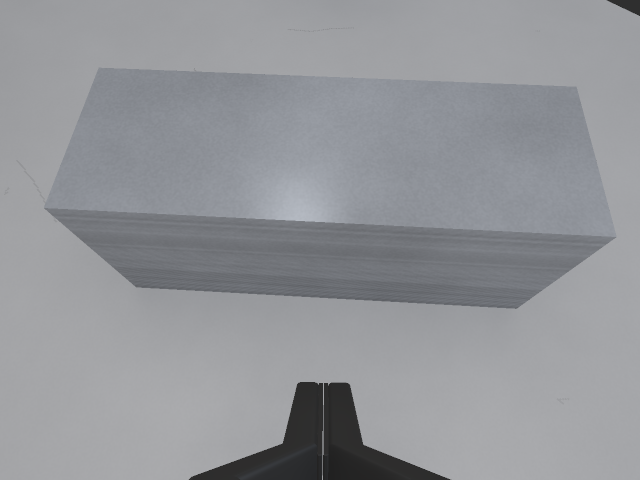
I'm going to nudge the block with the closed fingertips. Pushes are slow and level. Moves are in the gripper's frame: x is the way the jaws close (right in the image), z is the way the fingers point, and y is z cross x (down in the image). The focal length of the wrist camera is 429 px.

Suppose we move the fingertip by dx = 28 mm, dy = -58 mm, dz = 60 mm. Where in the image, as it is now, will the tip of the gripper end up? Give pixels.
(404, 157)

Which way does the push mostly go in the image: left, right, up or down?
up

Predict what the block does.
It slides, and turns counterclockwise by about 30° (seen from above).
